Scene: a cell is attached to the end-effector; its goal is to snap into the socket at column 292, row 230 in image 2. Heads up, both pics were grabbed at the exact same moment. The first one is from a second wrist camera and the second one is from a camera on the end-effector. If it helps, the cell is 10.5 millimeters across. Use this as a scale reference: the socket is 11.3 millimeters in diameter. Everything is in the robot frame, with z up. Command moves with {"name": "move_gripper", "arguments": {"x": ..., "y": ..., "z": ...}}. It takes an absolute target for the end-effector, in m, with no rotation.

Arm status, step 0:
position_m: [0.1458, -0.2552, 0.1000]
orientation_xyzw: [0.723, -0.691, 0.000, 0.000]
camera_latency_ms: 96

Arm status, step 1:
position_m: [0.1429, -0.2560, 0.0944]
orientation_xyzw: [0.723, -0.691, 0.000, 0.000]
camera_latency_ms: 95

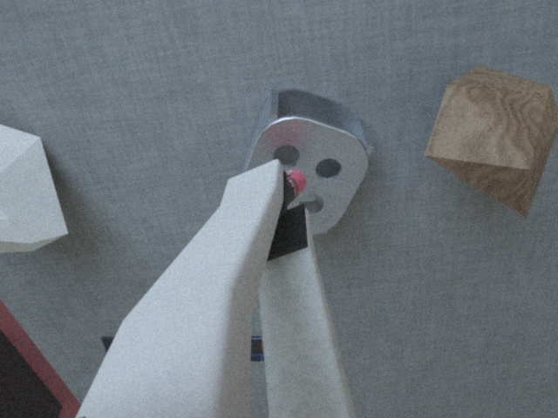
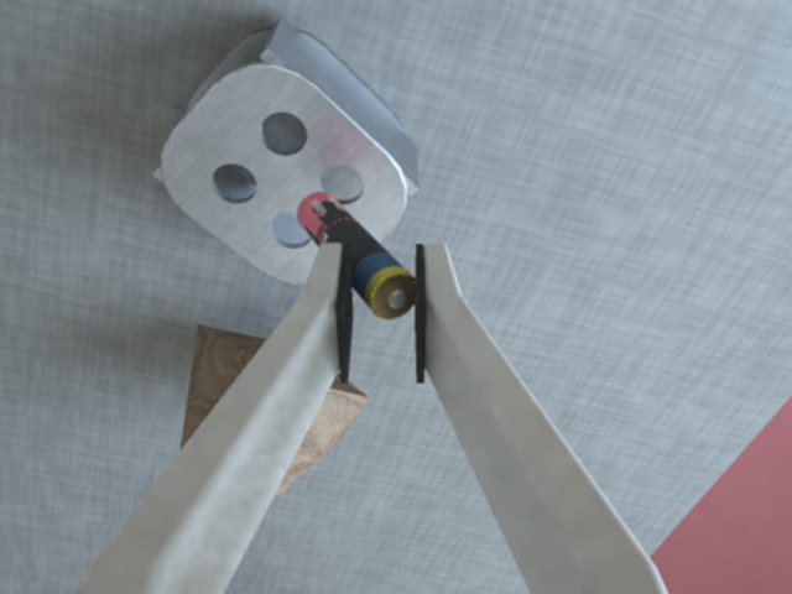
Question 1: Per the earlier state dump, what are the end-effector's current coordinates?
[0.1429, -0.2560, 0.0944]

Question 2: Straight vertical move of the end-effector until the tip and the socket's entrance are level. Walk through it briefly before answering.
Now at [0.1429, -0.2560, 0.0944]
Move by [0.0000, 0.0000, -0.0124]
x: 0.1429 + 0.0000 = 0.1429
y: -0.2560 + 0.0000 = -0.2560
z: 0.0944 - 0.0124 = 0.0820
Final answer: {"name": "move_gripper", "arguments": {"x": 0.1429, "y": -0.2560, "z": 0.0820}}

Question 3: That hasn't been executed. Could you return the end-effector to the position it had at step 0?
{"name": "move_gripper", "arguments": {"x": 0.1458, "y": -0.2552, "z": 0.1000}}
